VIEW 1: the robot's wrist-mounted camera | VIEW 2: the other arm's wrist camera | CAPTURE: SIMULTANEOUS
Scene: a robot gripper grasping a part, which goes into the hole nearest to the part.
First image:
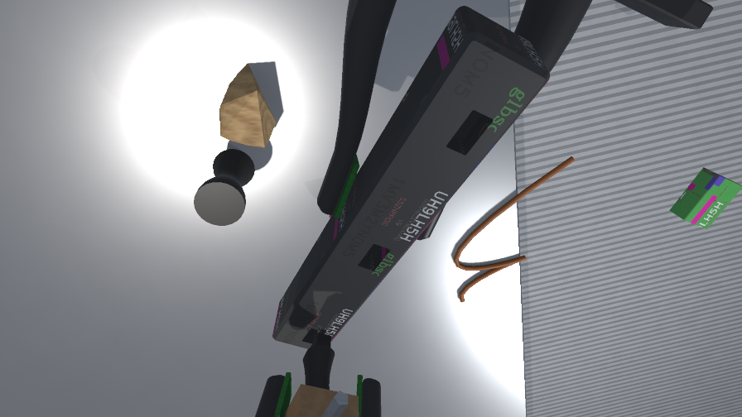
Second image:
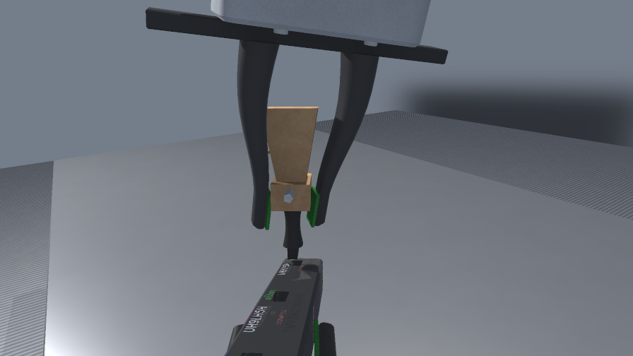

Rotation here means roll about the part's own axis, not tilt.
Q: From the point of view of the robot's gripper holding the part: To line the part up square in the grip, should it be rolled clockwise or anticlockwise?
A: Anticlockwise
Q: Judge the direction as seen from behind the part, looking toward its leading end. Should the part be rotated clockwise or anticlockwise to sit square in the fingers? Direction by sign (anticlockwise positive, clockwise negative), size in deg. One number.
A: 21
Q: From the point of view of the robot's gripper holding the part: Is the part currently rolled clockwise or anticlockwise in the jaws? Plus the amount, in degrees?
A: 21° clockwise
